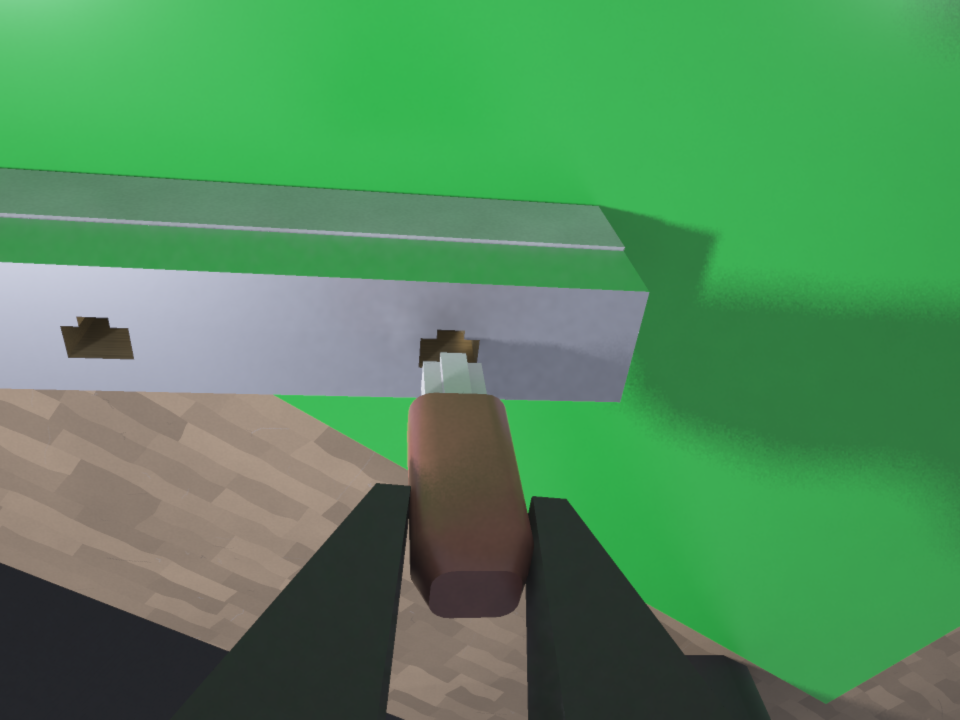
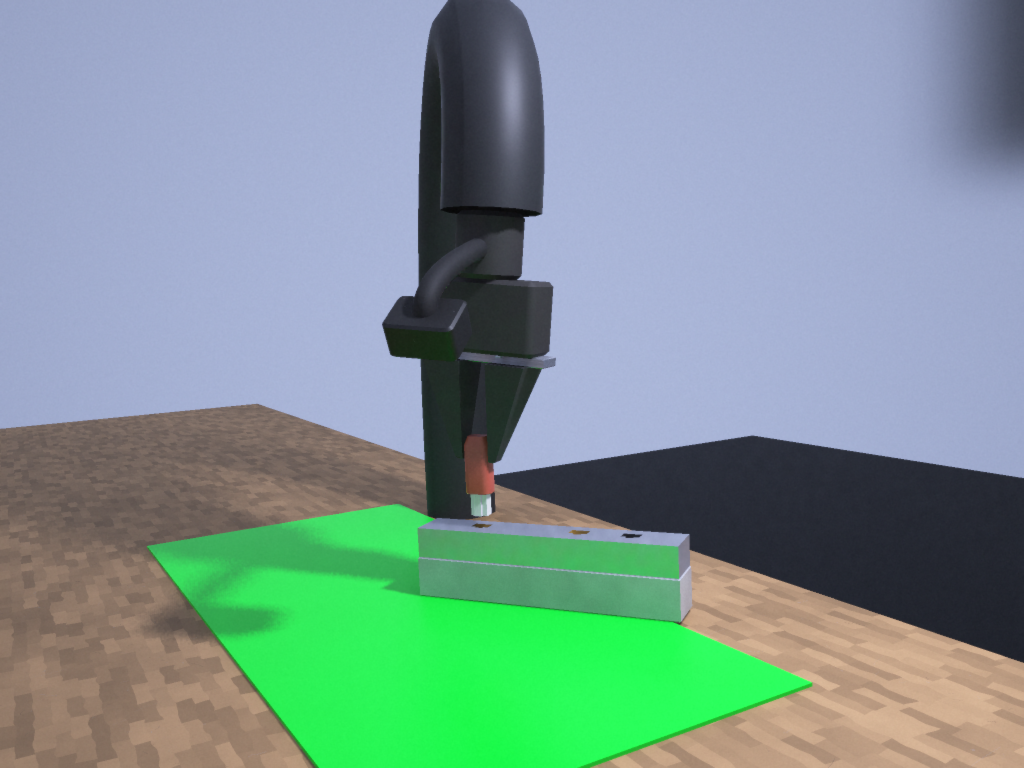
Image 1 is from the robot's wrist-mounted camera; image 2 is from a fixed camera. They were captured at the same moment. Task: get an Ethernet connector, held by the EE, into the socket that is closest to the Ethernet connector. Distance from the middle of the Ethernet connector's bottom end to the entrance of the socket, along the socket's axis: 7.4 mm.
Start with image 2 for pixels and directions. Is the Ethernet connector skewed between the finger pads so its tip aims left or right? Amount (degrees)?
6° right
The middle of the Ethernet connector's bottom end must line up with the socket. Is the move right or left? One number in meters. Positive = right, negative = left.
-0.0002
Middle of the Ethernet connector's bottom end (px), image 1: (450, 375)
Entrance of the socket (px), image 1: (448, 354)
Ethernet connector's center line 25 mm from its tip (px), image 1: (460, 458)
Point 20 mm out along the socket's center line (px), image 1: (456, 412)
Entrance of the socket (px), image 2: (481, 525)
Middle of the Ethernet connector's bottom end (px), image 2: (481, 514)
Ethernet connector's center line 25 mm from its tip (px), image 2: (479, 477)
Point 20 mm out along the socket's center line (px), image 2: (480, 496)
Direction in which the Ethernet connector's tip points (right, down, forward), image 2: [0.04, 0.99, 0.10]
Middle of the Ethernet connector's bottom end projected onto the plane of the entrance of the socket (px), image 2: (482, 525)
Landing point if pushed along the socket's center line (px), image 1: (448, 354)
